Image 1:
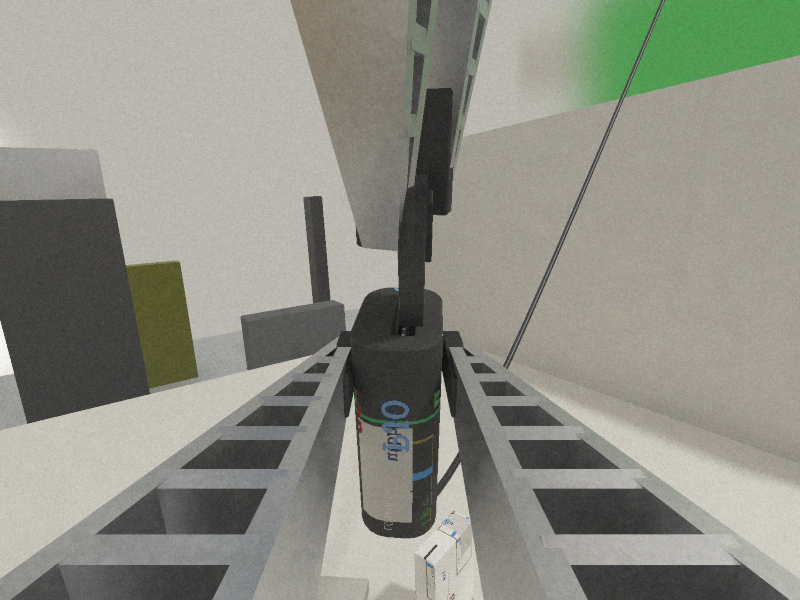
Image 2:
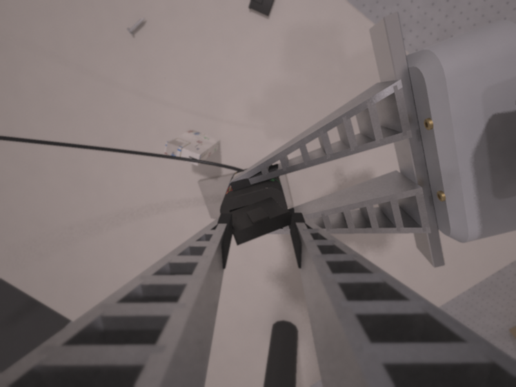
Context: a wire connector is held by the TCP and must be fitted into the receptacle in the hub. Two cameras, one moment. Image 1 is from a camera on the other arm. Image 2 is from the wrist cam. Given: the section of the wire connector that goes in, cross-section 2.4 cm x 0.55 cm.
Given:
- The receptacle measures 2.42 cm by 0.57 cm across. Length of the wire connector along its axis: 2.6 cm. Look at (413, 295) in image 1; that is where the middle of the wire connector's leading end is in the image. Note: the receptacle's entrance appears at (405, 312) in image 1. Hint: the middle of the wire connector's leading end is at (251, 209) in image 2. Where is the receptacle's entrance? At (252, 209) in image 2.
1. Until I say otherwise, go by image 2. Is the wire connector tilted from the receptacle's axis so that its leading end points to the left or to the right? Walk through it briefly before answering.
Leading end at (251, 209)
20 mm back along its center line: (260, 223)
If it were straight, that would be at (249, 226)
The difference has a component of 10.3 px to the right
At about 2.28 px/mm, that's 10.3 / 2.28 = 4.5 mm
Its back end leans asin(4.5 / 20) = 13° that way, so its leading end points to the left
Final answer: Left

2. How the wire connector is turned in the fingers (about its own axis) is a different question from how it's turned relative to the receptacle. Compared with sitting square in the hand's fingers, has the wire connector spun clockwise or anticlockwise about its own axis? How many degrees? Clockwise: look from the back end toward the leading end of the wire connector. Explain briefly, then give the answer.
Across its leading end, its midline runs from (228, 218) to (272, 201)
Square in the fingers, that would run from (227, 211) to (273, 207)
So it's rolled about 17° anticlockwise
Final answer: 17 degrees anticlockwise

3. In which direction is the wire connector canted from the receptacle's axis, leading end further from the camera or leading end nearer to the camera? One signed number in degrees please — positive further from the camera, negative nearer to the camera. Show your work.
Leading end at (251, 209)
20 mm back along its center line: (260, 223)
If it were straight, that would be at (249, 226)
The difference has a component of 3.7 px nearer to the camera
At about 2.08 px/mm, that's 3.7 / 2.08 = 1.8 mm
Its back end leans asin(1.8 / 20) = 5° that way, so its leading end points further from the camera
Final answer: 5

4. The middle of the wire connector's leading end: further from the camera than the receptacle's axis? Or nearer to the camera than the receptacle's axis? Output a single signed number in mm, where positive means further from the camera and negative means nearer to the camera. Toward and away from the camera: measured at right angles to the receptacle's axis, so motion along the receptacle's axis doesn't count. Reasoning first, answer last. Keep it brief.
Image 2: leading end at (251, 209), receptacle at (252, 209)
Image 1: leading end at (413, 295), receptacle at (405, 312)
Let g be the gap along the axis, d the offset away from image 2's camera, and s the offset to the right in image 2
s ≈ -0.8 mm
In image 2 it looks 0.2 mm out along the axis: 0.37 g + 0.93 d + 0.01 s = 0.2
In image 1 it looks 4.4 mm out along the axis: 0.9 g + 0.18 d - 0.39 s = 4.4
Solving: g = 4.9 mm, d = -1.7 mm
Final answer: -1.7

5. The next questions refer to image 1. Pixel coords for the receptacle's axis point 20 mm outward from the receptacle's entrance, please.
(405, 235)

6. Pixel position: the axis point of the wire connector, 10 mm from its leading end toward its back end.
(413, 261)

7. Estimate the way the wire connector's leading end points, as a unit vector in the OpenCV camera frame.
[0.02, 0.79, 0.61]

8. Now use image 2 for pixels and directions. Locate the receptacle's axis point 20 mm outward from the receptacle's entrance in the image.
(251, 225)

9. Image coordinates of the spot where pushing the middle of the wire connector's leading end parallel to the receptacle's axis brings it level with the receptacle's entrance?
(251, 206)

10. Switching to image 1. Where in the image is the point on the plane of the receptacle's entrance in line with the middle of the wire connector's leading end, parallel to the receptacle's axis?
(413, 312)

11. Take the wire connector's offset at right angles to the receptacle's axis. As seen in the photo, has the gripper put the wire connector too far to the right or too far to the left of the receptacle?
It has put it too far to the right.
